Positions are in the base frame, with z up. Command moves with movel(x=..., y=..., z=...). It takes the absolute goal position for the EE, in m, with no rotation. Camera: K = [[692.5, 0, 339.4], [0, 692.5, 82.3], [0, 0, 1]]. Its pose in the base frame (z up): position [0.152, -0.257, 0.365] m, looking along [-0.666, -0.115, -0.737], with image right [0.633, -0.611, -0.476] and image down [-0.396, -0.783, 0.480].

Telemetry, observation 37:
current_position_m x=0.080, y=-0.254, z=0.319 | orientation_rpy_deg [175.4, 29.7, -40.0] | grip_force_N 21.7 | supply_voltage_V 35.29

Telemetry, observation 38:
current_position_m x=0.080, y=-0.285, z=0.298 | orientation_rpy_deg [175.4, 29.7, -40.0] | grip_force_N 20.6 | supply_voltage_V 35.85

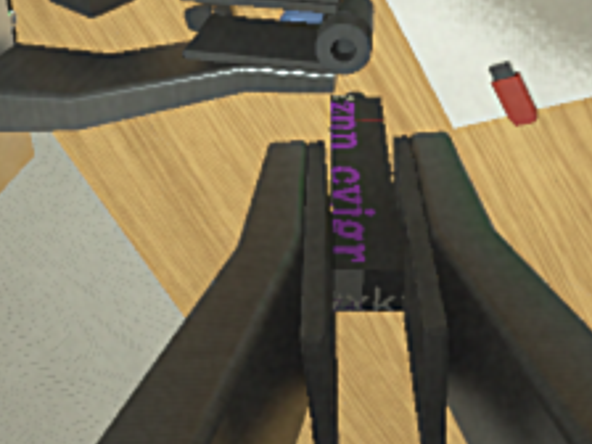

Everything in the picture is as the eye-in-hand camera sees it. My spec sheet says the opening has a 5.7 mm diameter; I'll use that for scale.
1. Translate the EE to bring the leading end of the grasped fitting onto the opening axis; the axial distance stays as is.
movel(x=0.078, y=-0.283, z=0.299)
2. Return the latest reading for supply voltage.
35.85 V
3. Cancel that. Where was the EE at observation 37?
x=0.080, y=-0.254, z=0.319
